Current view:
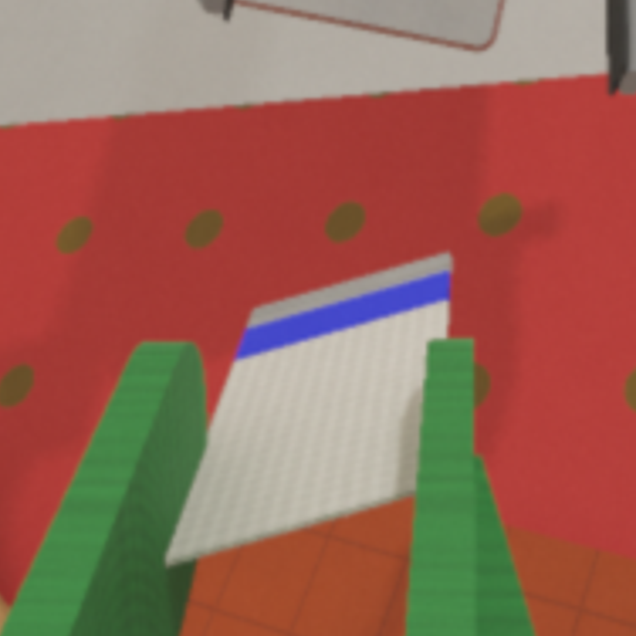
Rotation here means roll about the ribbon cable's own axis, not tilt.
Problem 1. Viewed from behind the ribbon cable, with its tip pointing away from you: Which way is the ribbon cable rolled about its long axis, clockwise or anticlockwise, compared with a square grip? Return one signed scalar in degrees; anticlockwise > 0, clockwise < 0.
+16
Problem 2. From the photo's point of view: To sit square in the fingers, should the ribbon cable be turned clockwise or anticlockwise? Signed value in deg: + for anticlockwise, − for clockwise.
-16
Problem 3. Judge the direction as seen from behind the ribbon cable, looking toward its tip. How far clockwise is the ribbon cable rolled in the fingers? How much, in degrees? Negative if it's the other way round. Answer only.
-16
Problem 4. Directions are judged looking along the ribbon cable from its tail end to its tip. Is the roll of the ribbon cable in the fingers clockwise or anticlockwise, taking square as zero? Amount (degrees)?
anticlockwise, 16°
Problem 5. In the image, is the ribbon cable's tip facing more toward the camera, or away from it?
away
